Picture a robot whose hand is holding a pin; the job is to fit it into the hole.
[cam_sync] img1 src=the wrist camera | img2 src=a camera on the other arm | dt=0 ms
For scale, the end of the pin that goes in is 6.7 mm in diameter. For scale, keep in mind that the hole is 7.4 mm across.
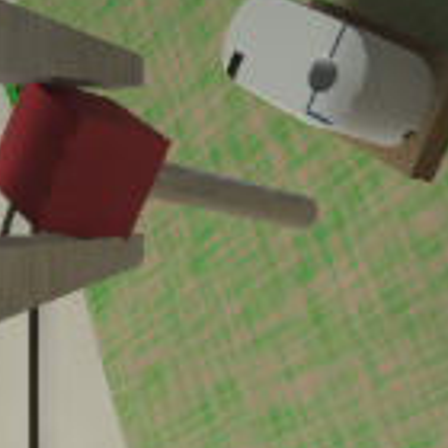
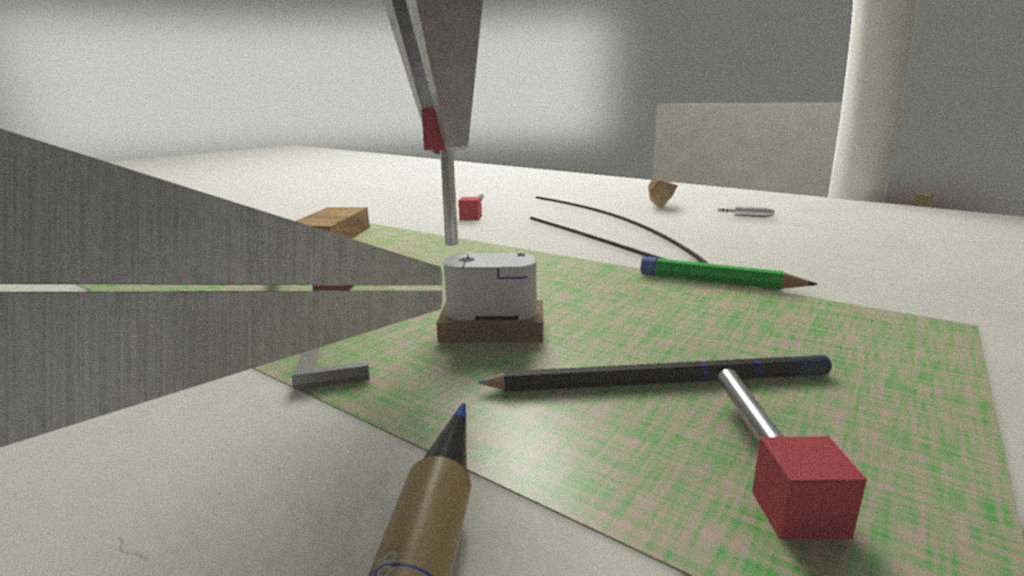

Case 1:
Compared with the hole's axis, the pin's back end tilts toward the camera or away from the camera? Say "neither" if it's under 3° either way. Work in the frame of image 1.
neither
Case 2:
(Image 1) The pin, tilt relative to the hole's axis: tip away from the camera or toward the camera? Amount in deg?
Toward, 1°
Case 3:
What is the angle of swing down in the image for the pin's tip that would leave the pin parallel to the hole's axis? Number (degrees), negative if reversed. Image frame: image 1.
-2
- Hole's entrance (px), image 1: (322, 74)
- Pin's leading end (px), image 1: (304, 213)
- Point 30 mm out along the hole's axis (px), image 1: (218, 37)
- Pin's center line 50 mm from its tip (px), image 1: (107, 167)
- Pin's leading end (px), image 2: (451, 244)
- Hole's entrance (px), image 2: (466, 259)
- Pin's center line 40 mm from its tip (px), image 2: (447, 163)
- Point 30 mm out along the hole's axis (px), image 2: (462, 193)
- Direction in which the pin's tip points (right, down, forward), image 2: [0.01, 0.93, 0.37]
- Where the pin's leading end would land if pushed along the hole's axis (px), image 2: (451, 244)
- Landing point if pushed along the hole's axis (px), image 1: (305, 213)
